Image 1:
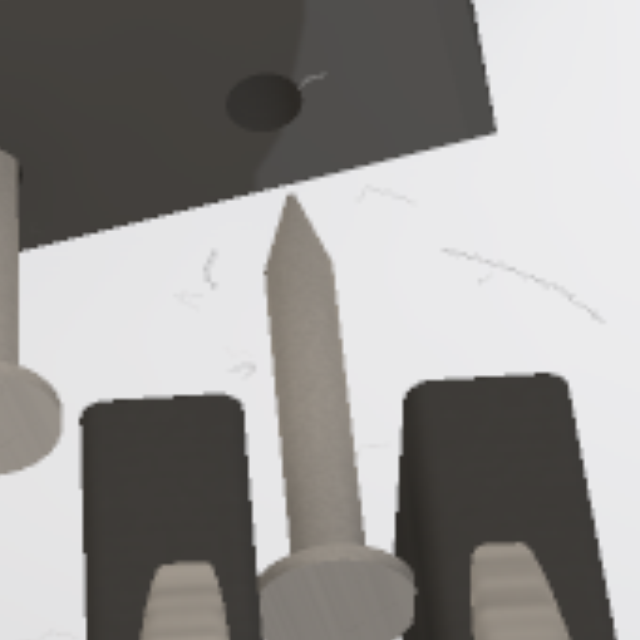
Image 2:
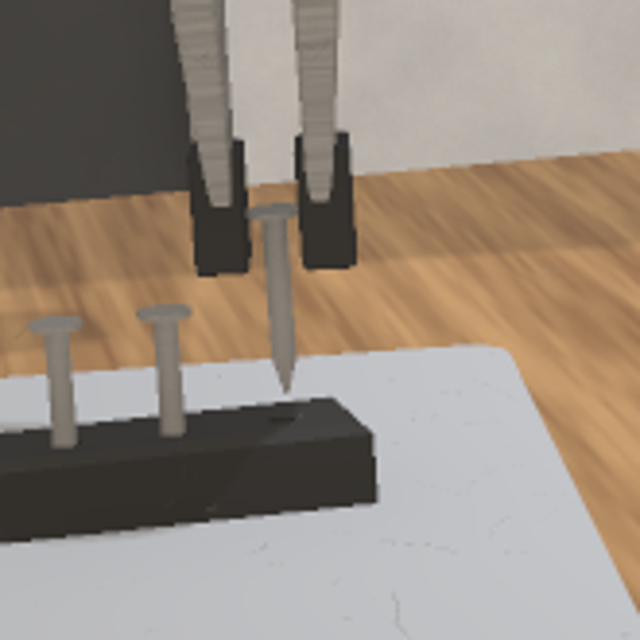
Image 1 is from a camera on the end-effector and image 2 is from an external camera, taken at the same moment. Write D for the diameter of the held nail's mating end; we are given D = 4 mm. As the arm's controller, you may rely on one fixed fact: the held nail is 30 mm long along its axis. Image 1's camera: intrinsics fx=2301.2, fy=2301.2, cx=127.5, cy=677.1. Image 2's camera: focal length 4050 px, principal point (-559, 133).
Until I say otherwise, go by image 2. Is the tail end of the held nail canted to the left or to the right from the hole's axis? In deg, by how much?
0°

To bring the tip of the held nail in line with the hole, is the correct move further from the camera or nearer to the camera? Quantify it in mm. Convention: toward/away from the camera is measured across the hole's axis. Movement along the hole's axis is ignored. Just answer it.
3.0 mm further

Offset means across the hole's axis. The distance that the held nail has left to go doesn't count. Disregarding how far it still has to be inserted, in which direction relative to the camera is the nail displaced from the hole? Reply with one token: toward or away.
toward
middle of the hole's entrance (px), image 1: (264, 103)
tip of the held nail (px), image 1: (291, 197)
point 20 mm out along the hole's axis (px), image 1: (289, 356)
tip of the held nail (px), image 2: (287, 394)
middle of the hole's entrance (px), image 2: (281, 420)
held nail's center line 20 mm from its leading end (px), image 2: (277, 271)
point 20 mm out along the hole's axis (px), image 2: (272, 297)
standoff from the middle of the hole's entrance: 4.9 mm
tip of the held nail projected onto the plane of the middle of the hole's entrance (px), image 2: (289, 424)
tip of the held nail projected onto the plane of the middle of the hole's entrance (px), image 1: (285, 139)
